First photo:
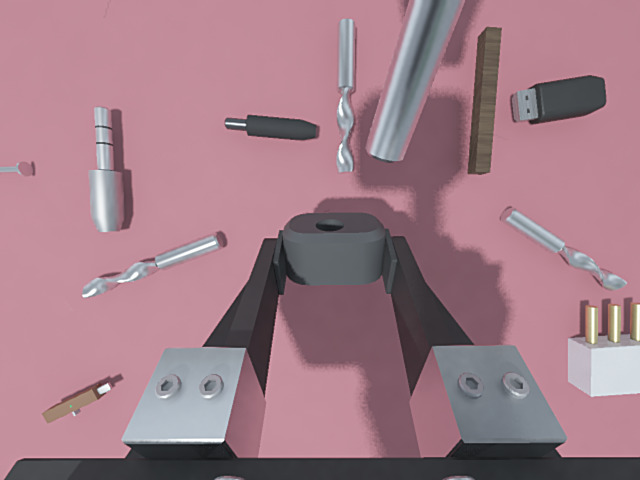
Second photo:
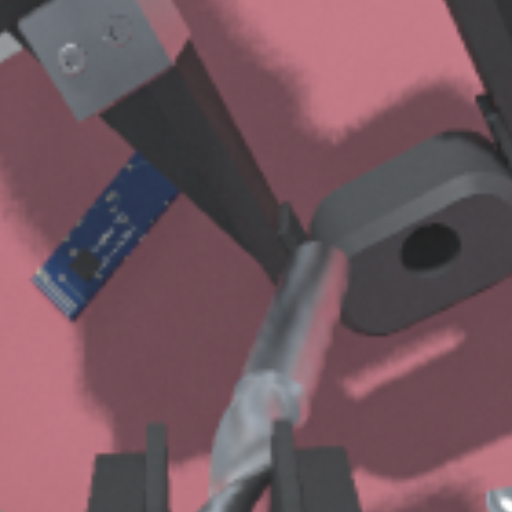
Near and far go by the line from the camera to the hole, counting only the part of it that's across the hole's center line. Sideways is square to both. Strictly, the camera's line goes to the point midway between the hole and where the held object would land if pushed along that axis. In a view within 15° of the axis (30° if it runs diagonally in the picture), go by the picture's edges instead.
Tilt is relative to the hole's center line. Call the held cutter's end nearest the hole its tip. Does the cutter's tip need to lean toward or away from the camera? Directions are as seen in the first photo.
It needs to lean toward the camera.

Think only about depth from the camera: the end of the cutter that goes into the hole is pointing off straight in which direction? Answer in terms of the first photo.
Away from the camera

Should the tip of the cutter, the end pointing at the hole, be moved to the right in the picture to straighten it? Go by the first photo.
Yes

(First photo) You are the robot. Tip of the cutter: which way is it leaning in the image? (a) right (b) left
b

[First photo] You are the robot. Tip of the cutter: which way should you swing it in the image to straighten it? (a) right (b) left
a

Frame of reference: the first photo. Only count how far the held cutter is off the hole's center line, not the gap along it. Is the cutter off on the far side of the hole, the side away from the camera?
No

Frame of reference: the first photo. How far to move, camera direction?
21.0 mm away from the camera.

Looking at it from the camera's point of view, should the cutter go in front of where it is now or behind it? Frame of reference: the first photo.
behind

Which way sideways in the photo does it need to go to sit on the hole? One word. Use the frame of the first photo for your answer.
left

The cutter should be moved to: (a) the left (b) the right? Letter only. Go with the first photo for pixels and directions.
a
